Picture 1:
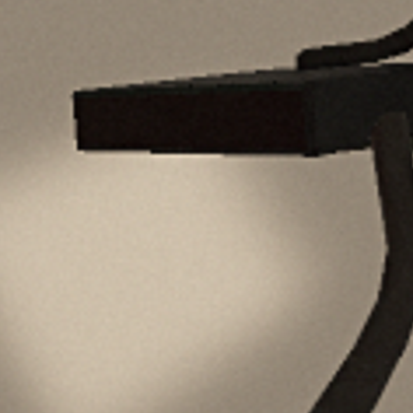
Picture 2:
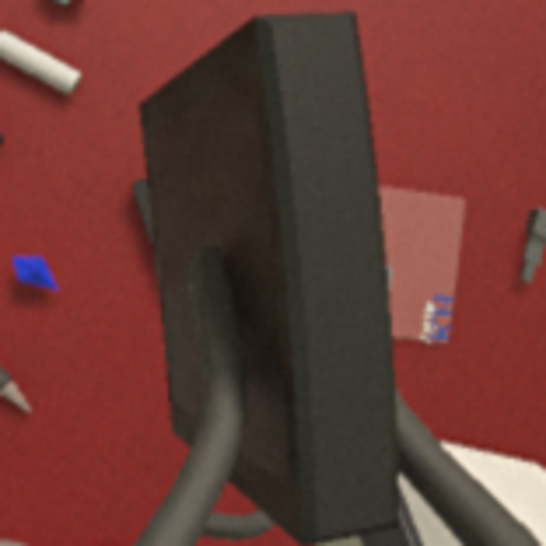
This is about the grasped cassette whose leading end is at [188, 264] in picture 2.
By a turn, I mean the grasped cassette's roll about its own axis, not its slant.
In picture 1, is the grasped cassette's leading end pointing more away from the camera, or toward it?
Toward
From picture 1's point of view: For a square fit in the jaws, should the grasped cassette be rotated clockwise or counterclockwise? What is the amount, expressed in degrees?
4° counterclockwise
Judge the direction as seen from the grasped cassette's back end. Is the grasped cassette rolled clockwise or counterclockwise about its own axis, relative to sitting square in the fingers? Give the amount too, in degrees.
4° counterclockwise
